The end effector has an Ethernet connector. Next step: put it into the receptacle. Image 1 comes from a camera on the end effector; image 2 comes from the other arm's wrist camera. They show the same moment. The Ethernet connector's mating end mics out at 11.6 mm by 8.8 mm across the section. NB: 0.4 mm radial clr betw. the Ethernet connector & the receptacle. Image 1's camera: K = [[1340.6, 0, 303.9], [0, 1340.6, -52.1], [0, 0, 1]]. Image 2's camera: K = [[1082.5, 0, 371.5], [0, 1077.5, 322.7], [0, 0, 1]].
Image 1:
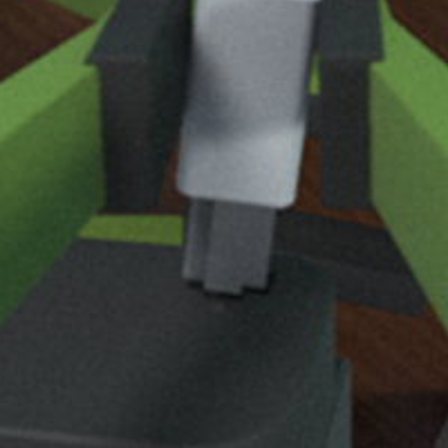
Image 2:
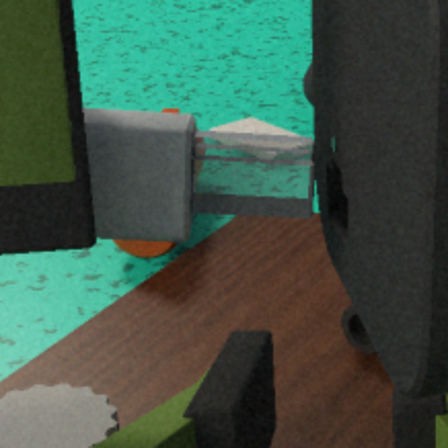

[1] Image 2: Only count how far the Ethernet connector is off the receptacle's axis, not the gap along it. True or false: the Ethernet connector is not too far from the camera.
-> True
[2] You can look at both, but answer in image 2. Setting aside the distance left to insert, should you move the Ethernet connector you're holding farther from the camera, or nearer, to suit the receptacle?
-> Farther
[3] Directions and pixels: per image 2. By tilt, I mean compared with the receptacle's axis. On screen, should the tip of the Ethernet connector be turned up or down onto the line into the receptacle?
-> up
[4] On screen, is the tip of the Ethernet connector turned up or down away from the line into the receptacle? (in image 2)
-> down
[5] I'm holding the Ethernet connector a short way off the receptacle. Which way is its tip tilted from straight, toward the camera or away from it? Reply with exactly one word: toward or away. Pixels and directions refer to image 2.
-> toward
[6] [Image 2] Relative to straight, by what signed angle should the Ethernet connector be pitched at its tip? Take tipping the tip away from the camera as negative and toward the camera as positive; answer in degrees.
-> -6°
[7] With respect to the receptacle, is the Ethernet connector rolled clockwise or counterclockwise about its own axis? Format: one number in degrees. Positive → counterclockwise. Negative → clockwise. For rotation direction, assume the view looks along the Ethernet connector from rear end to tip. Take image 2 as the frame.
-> 10
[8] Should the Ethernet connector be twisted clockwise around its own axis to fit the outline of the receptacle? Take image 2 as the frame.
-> Yes
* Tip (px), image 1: [225, 270]
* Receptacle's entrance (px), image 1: [231, 280]
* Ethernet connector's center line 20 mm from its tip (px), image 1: [241, 146]
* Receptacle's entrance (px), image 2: [337, 207]
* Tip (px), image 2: [311, 183]
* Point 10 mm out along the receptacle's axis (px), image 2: [260, 214]
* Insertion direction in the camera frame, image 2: [0.97, -0.11, 0.22]
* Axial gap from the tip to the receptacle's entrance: 3.3 mm
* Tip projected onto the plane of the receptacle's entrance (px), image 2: [337, 180]
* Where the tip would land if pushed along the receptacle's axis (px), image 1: [225, 291]
